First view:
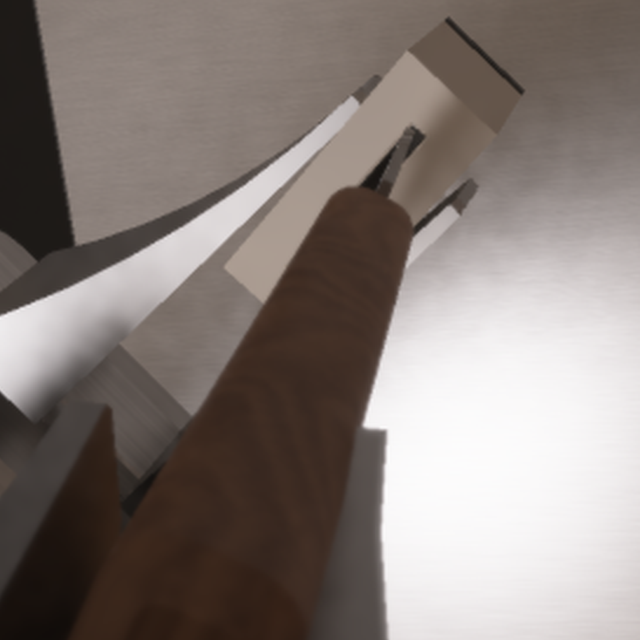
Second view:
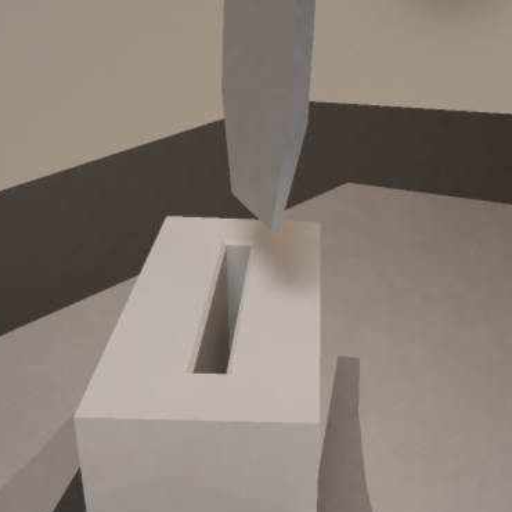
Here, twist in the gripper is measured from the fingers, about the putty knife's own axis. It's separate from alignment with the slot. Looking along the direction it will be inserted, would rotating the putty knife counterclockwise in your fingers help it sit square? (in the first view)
Yes
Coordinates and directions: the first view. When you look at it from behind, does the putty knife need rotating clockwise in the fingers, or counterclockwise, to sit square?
counterclockwise
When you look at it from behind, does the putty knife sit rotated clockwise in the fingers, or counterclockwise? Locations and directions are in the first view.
clockwise
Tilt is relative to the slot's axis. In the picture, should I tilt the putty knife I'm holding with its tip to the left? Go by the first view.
No
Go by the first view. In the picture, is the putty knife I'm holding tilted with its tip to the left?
Yes
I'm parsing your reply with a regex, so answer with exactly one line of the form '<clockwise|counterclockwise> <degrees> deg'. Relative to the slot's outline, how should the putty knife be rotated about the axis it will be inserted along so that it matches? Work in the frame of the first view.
clockwise 16 deg
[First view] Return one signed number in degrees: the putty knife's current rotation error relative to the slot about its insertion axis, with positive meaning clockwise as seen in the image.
-16
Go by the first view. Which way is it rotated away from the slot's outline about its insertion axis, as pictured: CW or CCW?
CCW
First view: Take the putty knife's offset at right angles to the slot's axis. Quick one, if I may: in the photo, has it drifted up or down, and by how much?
Up, 0.9 mm
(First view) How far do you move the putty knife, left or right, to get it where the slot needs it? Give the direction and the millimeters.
3.5 mm left
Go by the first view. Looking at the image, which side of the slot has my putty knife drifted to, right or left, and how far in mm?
Right, 3.5 mm
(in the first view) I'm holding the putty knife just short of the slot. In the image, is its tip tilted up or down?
Down
